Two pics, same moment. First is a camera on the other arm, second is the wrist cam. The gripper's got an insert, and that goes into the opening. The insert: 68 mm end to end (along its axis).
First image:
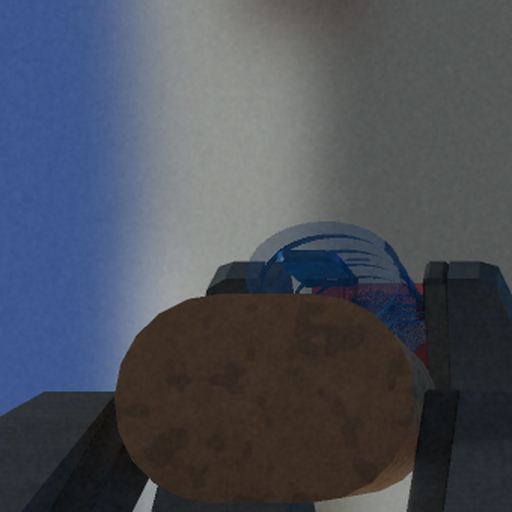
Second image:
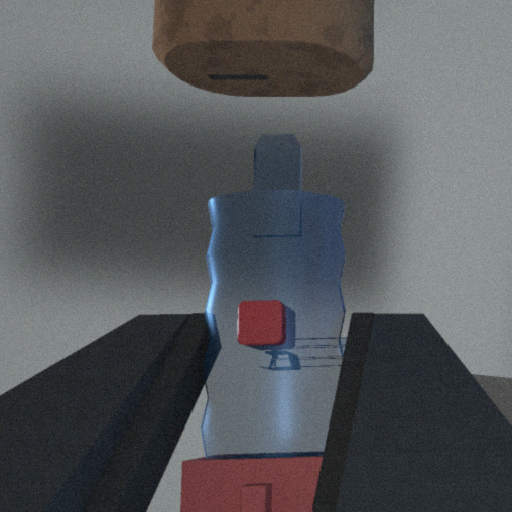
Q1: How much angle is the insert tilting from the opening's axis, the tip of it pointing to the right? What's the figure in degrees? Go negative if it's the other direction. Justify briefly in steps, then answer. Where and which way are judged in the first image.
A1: Tip at (303, 253)
10 mm back along its center line: (332, 283)
If it were straight, that would be at (329, 277)
The difference has a component of 2.7 px to the right
At about 12.12 px/mm, that's 2.7 / 12.12 = 0.2 mm
Its rear end leans asin(0.2 / 10) = 1° that way, so its tip points to the left
Answer: -1
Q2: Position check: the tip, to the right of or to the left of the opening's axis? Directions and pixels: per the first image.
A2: Right
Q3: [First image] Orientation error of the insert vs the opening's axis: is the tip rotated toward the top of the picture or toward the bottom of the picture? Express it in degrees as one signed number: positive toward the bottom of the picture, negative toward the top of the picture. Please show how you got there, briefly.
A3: Tip at (303, 253)
10 mm back along its center line: (332, 283)
If it were straight, that would be at (329, 277)
The difference has a component of 5.8 px toward the bottom of the picture
At about 11.98 px/mm, that's 5.8 / 11.98 = 0.5 mm
Its rear end leans asin(0.5 / 10) = 3° that way, so its tip points toward the top of the picture
Answer: -3
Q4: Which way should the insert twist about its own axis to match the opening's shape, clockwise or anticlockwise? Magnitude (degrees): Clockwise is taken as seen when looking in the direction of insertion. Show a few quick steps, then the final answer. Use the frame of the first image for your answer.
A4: Across its tip, its midline runs from (282, 253) to (324, 253)
Matched to the opening, that would run from (282, 253) to (324, 253)
So it's rolled about 0°
Answer: 0°
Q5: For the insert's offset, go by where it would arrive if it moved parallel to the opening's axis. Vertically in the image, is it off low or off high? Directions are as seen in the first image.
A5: High
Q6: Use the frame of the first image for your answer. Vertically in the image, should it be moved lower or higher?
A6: Lower
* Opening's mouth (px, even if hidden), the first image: (287, 396)
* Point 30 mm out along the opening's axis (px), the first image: (357, 415)
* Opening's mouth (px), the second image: (238, 77)
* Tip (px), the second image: (278, 135)
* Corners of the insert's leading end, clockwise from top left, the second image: (261, 134), (294, 133), (295, 135), (262, 136)
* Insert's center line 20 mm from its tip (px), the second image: (275, 346)
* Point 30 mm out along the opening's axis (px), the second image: (225, 463)
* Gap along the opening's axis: 1.0 mm
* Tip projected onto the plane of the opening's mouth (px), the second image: (278, 124)
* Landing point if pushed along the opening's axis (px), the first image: (300, 250)
